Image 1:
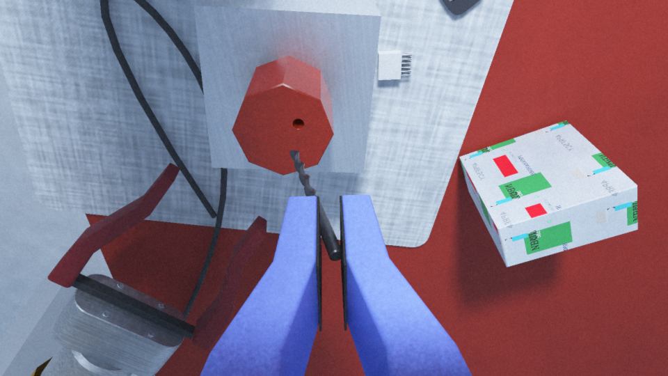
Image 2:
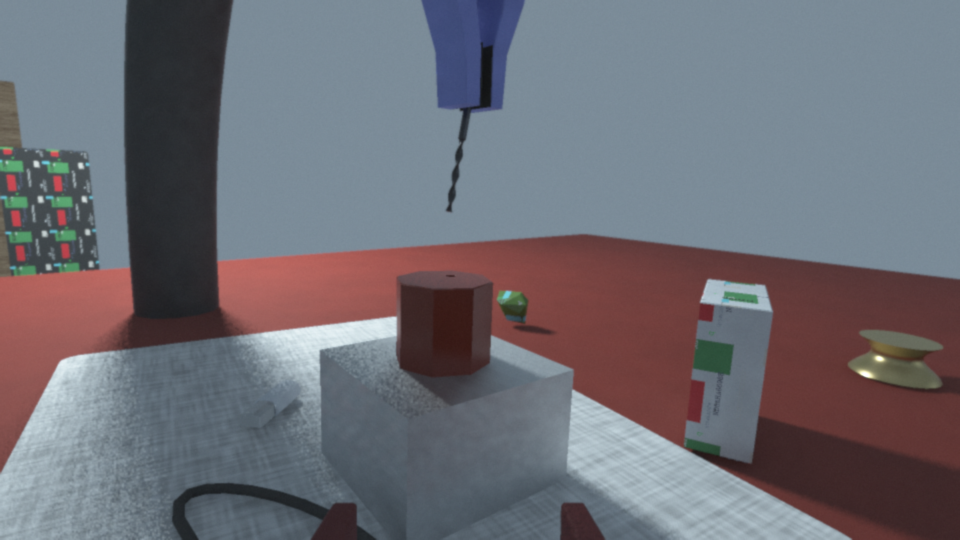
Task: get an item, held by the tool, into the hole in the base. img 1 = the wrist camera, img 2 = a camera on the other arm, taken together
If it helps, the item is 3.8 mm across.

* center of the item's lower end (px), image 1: (294, 152)
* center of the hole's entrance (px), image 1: (298, 124)
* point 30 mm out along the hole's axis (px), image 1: (295, 157)
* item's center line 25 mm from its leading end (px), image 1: (307, 184)
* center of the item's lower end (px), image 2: (448, 211)
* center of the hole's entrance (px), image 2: (450, 275)
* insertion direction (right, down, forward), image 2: [-0.03, 0.98, 0.17]
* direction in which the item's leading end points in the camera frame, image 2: [-0.18, 0.98, -0.01]
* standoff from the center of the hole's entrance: 30.4 mm
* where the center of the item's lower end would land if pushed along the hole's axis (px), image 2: (447, 274)
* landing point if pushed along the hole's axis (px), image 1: (298, 118)
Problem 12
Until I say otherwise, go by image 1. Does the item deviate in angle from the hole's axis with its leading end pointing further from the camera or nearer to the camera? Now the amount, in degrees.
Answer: 4 degrees further
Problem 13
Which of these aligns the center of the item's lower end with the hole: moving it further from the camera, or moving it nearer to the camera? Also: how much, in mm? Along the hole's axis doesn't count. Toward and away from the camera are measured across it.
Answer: 2.7 mm further
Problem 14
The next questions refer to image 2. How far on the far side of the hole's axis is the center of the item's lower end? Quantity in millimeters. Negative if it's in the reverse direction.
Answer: 2.1
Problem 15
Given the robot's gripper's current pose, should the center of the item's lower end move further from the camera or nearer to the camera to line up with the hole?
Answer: nearer
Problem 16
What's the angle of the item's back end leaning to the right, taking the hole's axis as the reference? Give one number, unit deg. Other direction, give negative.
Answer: 9
